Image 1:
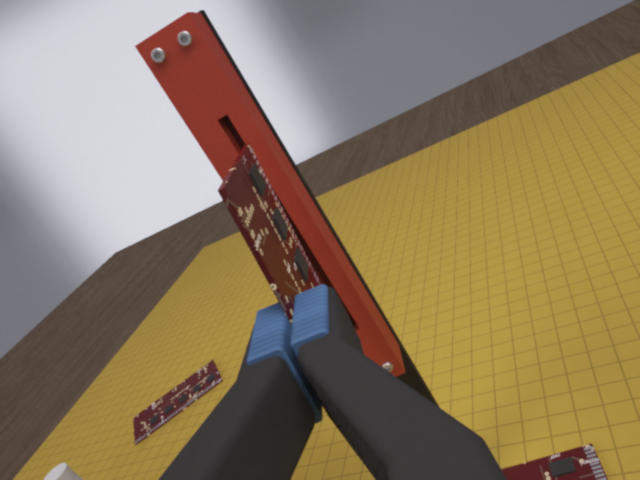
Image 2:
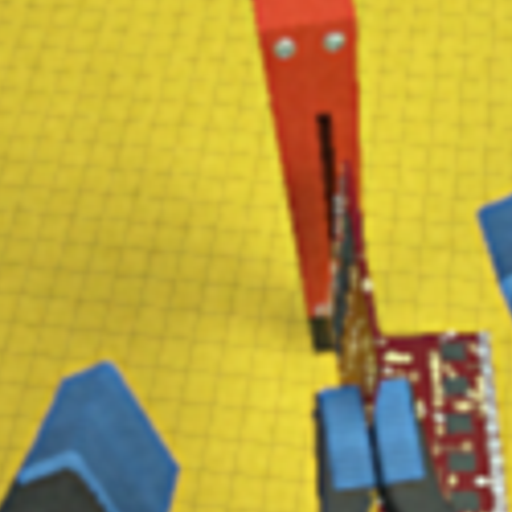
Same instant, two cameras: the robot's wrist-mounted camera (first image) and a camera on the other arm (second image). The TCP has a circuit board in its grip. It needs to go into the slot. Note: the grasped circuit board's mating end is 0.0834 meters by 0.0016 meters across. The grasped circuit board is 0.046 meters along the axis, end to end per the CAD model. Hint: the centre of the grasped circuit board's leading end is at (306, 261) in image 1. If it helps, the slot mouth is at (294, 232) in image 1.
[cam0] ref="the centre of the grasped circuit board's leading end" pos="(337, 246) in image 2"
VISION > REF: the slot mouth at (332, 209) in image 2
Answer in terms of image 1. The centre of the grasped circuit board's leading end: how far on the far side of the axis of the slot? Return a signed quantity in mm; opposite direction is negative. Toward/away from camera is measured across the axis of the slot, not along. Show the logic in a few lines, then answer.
Image 1: leading end at (306, 261), slot at (294, 232)
Image 2: leading end at (337, 246), slot at (332, 209)
Let g be the gap along the axis, d the offset away from image 1's camera, and s the offset to the right in image 1
s ≈ 4.8 mm
In image 1 it looks 8.6 mm out along the axis: 0.37 g + 0.93 d - 0.03 s = 8.6
In image 2 it looks 9.2 mm out along the axis: 0.88 g + 0.38 d + 0.28 s = 9.2
Solving: g = 5.9 mm, d = 7.1 mm
Final answer: 7.1

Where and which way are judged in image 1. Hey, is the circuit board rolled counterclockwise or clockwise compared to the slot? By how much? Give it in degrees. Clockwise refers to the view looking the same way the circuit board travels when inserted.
Clockwise, 5°
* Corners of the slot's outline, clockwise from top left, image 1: (217, 120), (227, 115), (359, 328), (351, 332)
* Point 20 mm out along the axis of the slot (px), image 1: (291, 257)
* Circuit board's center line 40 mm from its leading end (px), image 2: (362, 402)
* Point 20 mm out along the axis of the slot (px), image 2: (344, 284)
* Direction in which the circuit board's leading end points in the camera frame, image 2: [-0.15, -0.86, 0.49]
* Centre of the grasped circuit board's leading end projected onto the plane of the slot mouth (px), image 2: (333, 225)
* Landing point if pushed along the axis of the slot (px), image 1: (307, 254)

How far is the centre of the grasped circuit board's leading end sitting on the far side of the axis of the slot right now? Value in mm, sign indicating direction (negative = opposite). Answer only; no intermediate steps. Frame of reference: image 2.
8.6

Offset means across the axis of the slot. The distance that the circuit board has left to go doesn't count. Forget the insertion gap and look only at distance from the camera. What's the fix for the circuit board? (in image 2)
Move it toward the camera.
